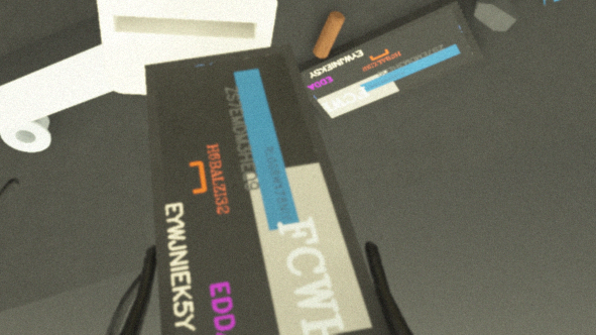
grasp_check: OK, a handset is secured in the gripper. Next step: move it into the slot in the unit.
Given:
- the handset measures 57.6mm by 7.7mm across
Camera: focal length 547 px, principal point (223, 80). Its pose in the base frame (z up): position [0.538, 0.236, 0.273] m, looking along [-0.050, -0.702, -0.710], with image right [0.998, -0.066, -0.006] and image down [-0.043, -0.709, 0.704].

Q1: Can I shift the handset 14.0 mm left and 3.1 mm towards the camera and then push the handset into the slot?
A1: No. Tilt the handset's rear end 9° left, pivoting on its tip. Turn it 7° clockwise, as seen from its rear end. Then make that move, and push it straight in.
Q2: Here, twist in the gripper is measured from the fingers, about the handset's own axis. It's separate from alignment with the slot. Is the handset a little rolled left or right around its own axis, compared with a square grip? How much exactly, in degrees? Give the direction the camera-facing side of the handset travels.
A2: 0°
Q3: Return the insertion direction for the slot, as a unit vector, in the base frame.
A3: [0.00, 0.00, -1.00]
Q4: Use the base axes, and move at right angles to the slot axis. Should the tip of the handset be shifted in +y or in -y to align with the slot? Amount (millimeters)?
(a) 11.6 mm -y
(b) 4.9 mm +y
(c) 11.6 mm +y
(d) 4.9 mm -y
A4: b
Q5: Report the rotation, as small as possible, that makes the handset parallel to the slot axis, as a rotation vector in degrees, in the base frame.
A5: [-2, -9, 0]
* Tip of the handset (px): (218, 60)
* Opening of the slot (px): (185, 27)
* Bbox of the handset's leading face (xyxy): [144, 42, 289, 77]
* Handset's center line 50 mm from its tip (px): (238, 163)
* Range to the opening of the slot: 22.7 cm
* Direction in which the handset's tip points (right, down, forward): [-0.14, -0.71, 0.69]
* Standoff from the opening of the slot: 15.6 mm
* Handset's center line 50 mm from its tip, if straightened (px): (216, 162)
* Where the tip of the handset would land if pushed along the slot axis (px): (218, 35)
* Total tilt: 9°
